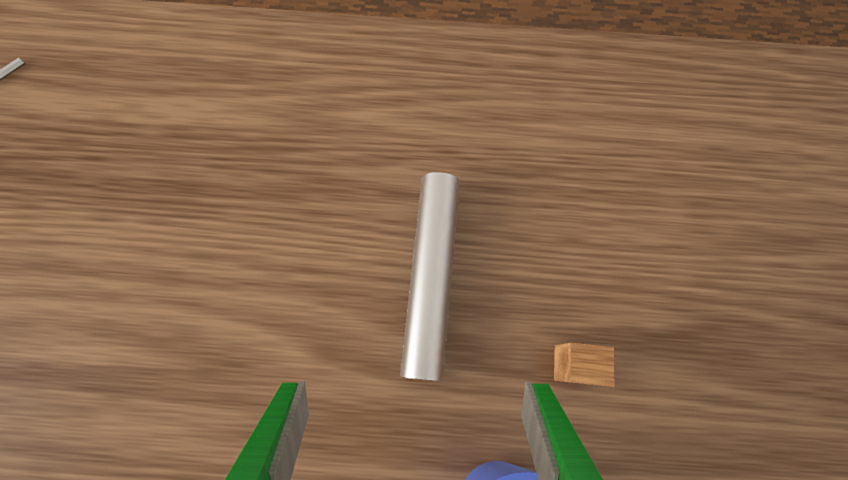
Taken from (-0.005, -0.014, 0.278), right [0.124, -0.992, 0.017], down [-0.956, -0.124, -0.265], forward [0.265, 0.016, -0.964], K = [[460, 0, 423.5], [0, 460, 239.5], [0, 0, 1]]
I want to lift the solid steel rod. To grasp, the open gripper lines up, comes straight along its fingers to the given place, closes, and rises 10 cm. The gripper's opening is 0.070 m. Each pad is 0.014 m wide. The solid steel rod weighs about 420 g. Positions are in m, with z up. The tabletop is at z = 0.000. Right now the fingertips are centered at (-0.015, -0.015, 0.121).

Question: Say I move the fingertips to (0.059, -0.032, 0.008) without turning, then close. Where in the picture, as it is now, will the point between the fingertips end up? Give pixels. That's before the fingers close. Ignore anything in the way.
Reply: (460, 260)

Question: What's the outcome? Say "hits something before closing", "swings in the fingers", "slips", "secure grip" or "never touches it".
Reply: secure grip

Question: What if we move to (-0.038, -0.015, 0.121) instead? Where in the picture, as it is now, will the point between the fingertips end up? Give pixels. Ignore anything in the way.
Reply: (405, 477)

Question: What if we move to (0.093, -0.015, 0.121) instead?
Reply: (451, 106)
